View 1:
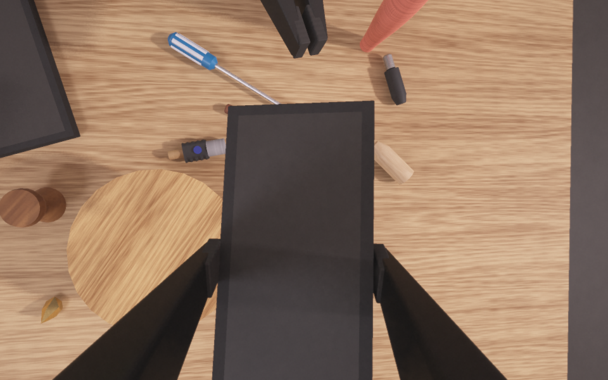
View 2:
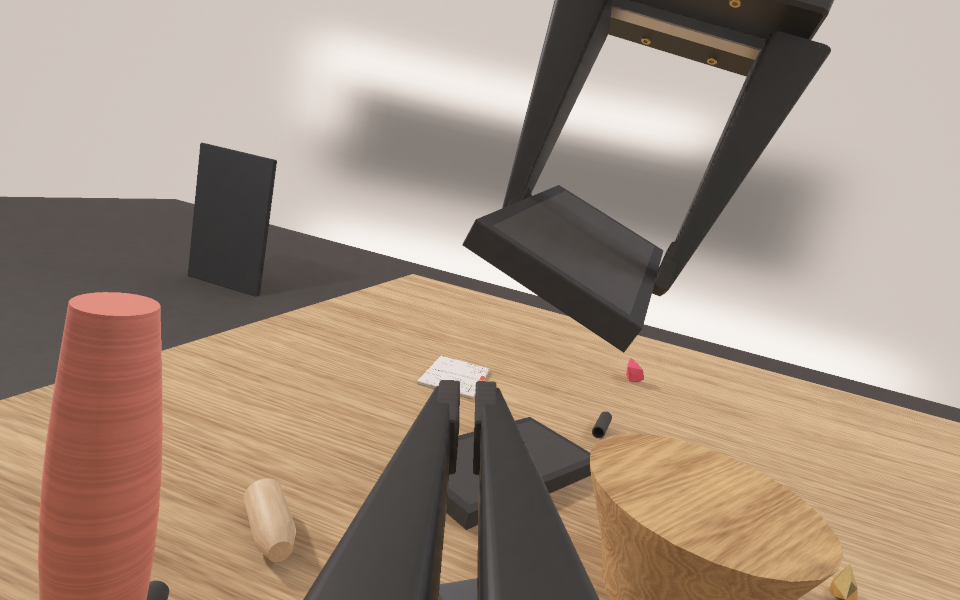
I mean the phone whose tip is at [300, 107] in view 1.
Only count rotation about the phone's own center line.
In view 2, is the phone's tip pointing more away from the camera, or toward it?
Toward
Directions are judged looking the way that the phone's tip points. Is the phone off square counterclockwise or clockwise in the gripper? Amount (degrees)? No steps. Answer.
Counterclockwise, 11°
